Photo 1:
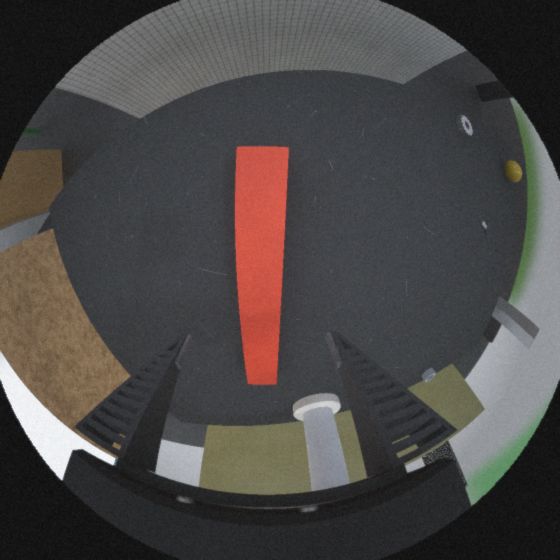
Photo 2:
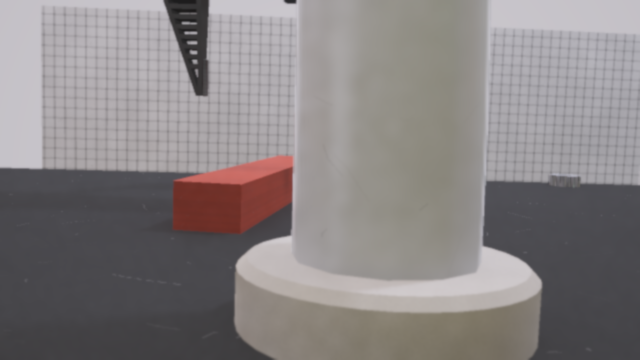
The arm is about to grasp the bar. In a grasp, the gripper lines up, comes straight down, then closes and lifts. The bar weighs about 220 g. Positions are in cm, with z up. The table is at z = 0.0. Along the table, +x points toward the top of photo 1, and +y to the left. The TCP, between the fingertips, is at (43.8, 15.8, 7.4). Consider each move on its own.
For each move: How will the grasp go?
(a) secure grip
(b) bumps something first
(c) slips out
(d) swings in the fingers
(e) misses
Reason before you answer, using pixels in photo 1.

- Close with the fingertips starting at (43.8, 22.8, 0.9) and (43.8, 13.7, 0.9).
Open fingertips: (192, 292) and (283, 291)
Their height above the table: 0.9 cm
Way in: clear.
The fingers overlap it by 1.7 cm from their tips.
Width at the pads: 3.6 cm
Once gripped, the pads press on it head-on.
Weight: about 220 g
Center of mass: (260, 296), 0.2 cm horizontally from the middle of where it's gripped
The pads can hold that.
Answer: a

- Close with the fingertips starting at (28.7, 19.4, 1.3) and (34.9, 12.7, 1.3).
Open fingertips: (242, 384) and (291, 356)
Their height above the table: 1.3 cm
Way in: clear.
The fingers overlap it by 1.3 cm from their tips.
They meet a corner or a slope.
That's too steep for friction to hold.
Answer: c

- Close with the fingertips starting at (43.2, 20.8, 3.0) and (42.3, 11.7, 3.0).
Open fingertips: (206, 309) and (306, 315)
Their height above the table: 3.0 cm
Way in: clear.
Between the pads: nothing. They close 0.4 cm short of it.
Answer: e

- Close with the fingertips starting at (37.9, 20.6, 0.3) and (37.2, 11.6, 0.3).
Open fingertips: (223, 334) and (300, 337)
Their height above the table: 0.3 cm
Way in: clear.
The fingers overlap it by 2.3 cm from their tips.
Width at the pads: 3.6 cm
Once gripped, the pads press on it head-on.
Weight: about 220 g
Center of mass: (260, 296), 6.0 cm horizontally from the middle of where it's gripped
The pads can hold that.
Answer: a

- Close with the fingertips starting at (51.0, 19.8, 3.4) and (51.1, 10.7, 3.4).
Open fingertips: (200, 219) and (327, 215)
Their height above the table: 3.4 cm
Way in: clear.
Between the pads: nothing. They close 0.8 cm short of it.
Answer: e

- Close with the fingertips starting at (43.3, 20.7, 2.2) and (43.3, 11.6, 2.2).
Open fingertips: (209, 303) and (307, 301)
Their height above the table: 2.2 cm
Way in: clear.
The fingers overlap it by 0.4 cm from their tips.
Width at the pads: 3.6 cm
Once gripped, the pads press on it head-on.
Weight: about 220 g
Center of mass: (260, 296), 0.2 cm horizontally from the middle of where it's gripped
The pads can hold that.
Answer: a

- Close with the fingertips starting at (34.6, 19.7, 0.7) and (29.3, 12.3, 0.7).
Open fingertips: (234, 355) and (291, 378)
Their height above the table: 0.7 cm
Way in: clear.
The fingers overlap it by 1.9 cm from their tips.
Width at the pads: 4.5 cm
Once gripped, the pads press on it about 15° from head-on.
Weight: about 220 g
Center of mass: (260, 296), 11.3 cm horizontally from the middle of where it's gripped
That's more twist than the pads can resist.
Answer: d
